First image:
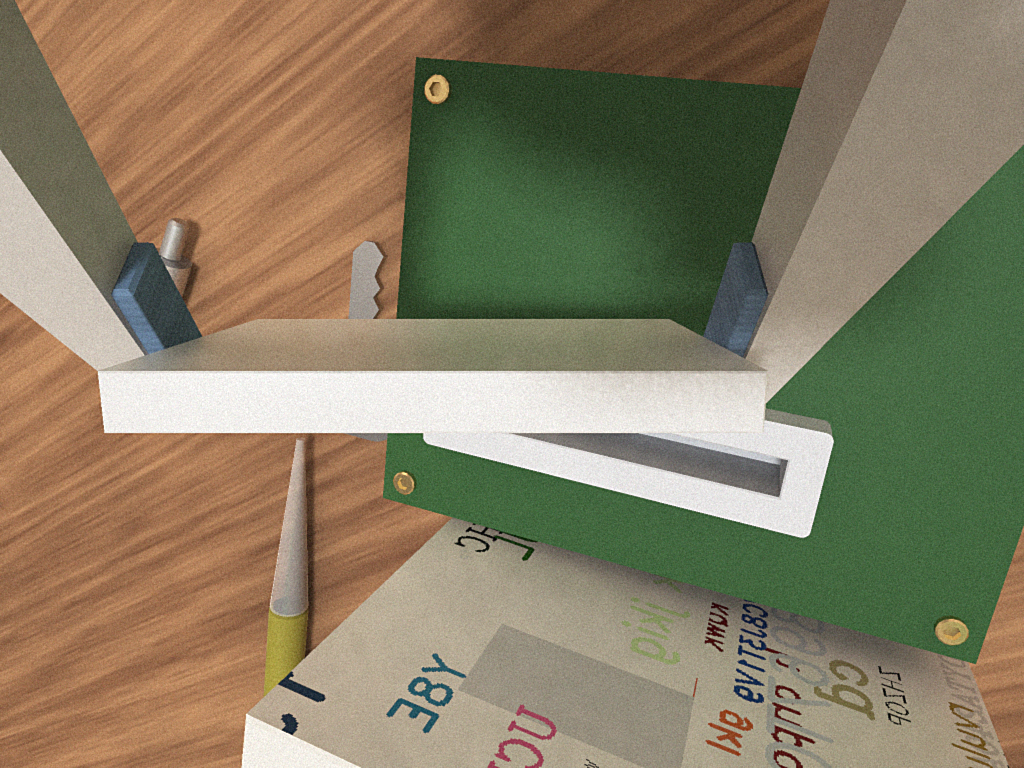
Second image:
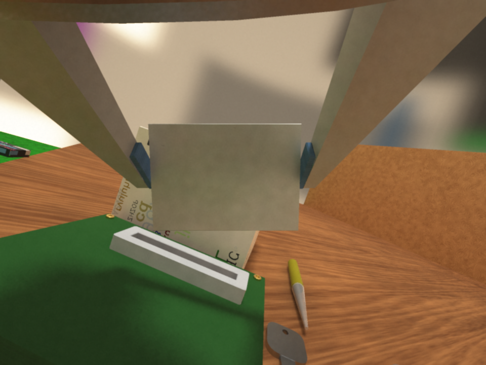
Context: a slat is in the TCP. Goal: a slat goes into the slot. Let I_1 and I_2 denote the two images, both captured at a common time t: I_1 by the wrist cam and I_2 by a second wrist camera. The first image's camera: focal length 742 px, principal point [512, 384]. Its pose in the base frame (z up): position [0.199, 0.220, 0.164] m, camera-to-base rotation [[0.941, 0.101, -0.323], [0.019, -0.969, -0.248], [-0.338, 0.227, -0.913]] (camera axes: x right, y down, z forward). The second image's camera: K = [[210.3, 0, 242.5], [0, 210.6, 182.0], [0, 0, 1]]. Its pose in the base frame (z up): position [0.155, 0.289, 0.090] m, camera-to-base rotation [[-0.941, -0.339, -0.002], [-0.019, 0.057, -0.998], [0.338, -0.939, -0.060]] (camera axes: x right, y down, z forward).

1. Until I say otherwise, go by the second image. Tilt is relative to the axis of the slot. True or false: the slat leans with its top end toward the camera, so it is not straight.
True
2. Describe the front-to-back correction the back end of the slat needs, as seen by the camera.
Leaning away from the camera
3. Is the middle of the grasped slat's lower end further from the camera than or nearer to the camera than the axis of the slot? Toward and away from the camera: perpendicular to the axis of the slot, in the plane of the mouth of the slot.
nearer
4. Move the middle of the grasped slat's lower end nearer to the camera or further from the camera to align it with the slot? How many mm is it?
further, 24 mm
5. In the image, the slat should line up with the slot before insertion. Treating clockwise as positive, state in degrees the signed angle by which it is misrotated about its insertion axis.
-8°
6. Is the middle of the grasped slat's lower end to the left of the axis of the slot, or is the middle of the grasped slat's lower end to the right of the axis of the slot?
right
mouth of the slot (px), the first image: [608, 439]
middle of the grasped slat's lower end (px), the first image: [463, 338]
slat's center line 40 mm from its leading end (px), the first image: [437, 393]
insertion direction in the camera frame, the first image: [0.34, -0.23, 0.91]
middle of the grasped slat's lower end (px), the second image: [226, 228]
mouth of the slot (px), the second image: [184, 254]
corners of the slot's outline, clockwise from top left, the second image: [130, 235], [138, 232], [237, 273], [236, 279]
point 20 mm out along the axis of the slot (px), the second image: [196, 220]
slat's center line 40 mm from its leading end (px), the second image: [225, 135]
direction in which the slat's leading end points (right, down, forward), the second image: [0.00, 0.99, 0.11]
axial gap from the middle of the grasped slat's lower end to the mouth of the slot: 28 mm
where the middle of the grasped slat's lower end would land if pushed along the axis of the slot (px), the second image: [205, 287]
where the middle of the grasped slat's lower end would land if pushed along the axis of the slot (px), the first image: [524, 311]
